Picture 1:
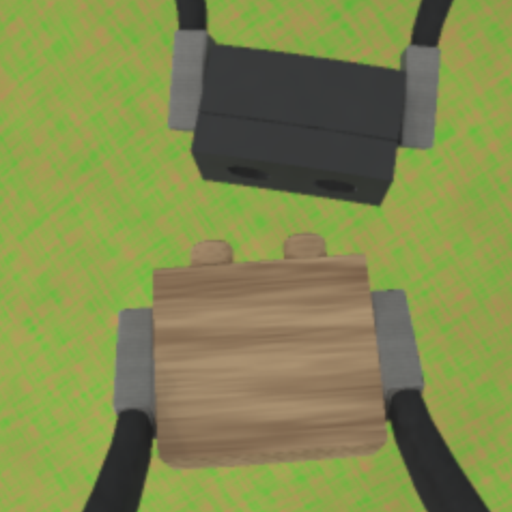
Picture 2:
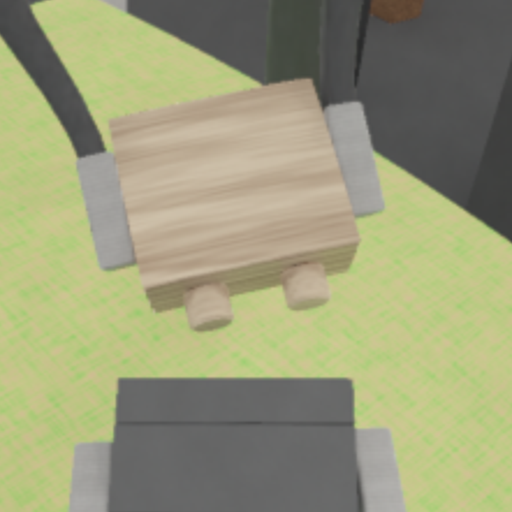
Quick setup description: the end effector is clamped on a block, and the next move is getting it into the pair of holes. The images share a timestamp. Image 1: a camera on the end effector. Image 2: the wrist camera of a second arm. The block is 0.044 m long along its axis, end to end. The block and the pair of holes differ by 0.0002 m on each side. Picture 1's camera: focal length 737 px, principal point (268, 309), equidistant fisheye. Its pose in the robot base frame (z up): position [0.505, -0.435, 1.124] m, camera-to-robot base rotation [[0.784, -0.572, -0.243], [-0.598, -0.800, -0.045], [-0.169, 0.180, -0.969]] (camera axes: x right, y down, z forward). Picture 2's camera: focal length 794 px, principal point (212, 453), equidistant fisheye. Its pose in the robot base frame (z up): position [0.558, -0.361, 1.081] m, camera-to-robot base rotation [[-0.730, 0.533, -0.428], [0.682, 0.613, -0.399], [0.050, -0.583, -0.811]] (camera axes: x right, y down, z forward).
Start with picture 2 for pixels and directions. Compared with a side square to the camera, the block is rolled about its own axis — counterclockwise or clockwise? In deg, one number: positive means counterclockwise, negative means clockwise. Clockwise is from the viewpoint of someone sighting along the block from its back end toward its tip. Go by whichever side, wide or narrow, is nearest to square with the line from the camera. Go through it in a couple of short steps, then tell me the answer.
Across its tip, its midline runs from (190, 330) to (331, 300)
Square to the camera, that would run from (191, 331) to (331, 298)
So it's rolled about 5° counterclockwise
Answer: 5
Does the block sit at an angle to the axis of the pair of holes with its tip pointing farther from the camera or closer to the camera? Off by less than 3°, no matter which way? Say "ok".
Farther
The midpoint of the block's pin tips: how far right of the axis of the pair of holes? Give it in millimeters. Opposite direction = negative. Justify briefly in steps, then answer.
Tip at (261, 314), pair of holes at (237, 402)
Gap along the axis ≈ 15.8 mm
Pushed straight in, it lands at (261, 391)
Its miss has a component of 24.0 px right
Scale that way ≈ 5.47 px/mm
Offset = 24.0 / 5.47 = 4.4 mm
Answer: 4.4
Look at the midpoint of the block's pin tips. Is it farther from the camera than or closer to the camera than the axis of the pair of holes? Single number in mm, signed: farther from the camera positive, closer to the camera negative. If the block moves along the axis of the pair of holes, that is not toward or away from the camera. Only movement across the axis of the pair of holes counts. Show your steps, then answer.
Picture 2: tip at (261, 314), pair of holes at (237, 402)
Picture 1: tip at (257, 243), pair of holes at (291, 179)
Let g be the gap along the axis, d the offset away from picture 2's camera, and s the offset to the right in picture 2
s ≈ 4.4 mm
In picture 2 it looks 16.5 mm out along the axis: 0.92 g - 0.38 d + 0.01 s = 16.5
In picture 1 it looks 13.9 mm out along the axis: 0.96 g + 0.27 d + 0.02 s = 13.9
Solving: g = 15.8 mm, d = -5.0 mm
Answer: -5.0
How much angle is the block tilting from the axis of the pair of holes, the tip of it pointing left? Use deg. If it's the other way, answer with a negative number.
-14
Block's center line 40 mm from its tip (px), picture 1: (272, 438)
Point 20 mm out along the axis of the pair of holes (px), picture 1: (276, 270)
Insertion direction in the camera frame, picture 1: [0.16, -0.98, 0.09]
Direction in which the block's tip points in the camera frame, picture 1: [-0.07, -0.94, 0.32]
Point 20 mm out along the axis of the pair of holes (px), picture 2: (238, 308)
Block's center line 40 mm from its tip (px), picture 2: (215, 132)
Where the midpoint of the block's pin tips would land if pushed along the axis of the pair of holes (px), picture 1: (269, 170)
